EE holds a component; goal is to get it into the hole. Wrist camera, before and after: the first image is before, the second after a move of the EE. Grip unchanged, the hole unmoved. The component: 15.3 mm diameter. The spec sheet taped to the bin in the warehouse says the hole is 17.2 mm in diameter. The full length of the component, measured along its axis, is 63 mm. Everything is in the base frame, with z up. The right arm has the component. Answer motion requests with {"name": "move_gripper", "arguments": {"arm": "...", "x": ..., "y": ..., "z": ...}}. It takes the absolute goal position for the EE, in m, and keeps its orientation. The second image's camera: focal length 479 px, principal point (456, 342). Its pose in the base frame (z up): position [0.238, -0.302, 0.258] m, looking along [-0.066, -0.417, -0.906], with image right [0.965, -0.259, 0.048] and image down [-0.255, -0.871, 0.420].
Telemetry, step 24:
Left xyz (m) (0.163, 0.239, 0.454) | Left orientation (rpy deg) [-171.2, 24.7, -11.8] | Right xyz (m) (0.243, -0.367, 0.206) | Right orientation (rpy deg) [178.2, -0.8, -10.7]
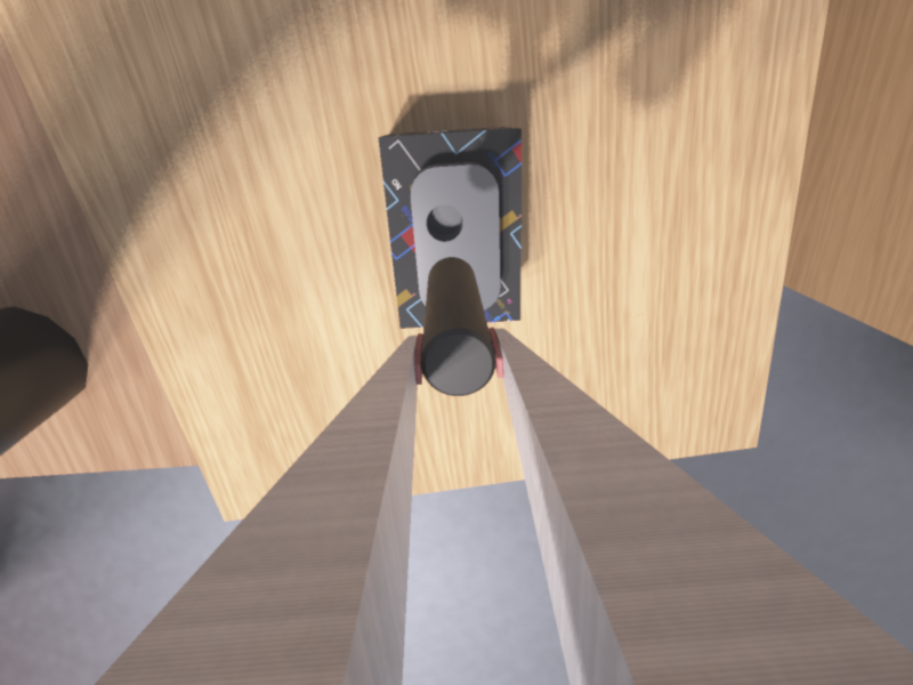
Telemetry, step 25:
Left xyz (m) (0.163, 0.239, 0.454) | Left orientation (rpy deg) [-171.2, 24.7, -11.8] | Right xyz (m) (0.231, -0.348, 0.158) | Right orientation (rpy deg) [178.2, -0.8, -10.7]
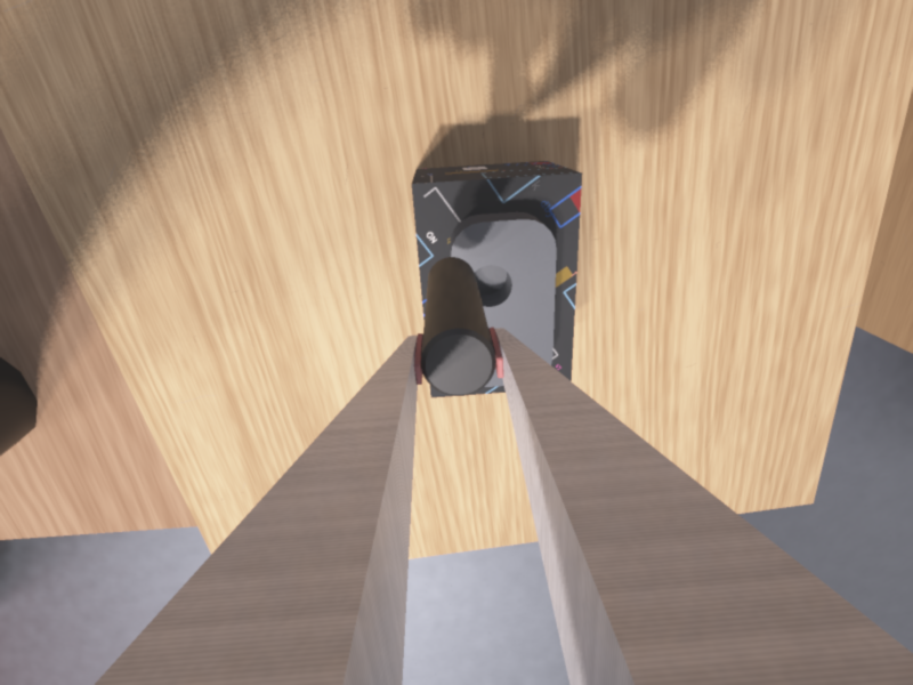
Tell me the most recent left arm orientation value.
[-171.2, 24.7, -11.8]
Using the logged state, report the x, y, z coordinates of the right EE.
(0.231, -0.348, 0.158)
